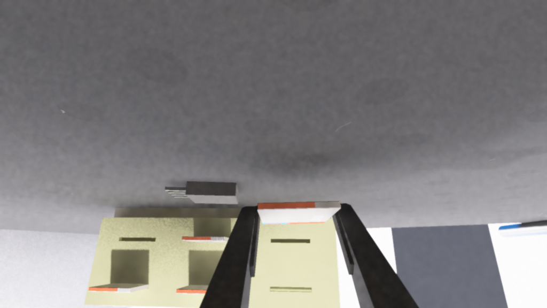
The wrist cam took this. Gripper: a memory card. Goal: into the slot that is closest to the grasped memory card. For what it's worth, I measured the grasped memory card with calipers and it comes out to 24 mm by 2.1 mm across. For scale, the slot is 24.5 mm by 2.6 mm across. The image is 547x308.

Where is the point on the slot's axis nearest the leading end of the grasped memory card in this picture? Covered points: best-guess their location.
(288, 233)

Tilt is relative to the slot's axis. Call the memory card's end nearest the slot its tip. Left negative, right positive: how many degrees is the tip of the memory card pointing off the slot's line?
-3°

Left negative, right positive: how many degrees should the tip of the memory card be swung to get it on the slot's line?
3°

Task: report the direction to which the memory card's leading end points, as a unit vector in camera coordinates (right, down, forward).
[0.02, 0.37, 0.93]

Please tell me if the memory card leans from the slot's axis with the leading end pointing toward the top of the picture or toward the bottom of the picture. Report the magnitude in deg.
down, 2°

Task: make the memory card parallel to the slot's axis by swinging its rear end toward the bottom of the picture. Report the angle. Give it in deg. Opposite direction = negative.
+2

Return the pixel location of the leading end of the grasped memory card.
(293, 221)

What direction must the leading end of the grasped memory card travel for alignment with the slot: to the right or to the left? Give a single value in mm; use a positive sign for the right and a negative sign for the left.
-2

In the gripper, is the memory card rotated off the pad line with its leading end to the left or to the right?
left

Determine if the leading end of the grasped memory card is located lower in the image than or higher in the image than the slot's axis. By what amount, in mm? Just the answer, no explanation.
higher, 5 mm

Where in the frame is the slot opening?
(290, 240)

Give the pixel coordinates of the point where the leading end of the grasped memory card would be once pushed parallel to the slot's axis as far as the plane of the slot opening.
(293, 232)

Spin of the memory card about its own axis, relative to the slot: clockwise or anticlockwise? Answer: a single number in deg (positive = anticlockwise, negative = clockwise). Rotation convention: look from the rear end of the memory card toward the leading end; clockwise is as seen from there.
+2

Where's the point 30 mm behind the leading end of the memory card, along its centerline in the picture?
(298, 206)

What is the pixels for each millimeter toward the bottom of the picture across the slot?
1.7

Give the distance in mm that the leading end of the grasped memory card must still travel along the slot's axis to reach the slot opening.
Unclear when looking along the axis: roughly 54 to 73 mm. A look from the side would help.
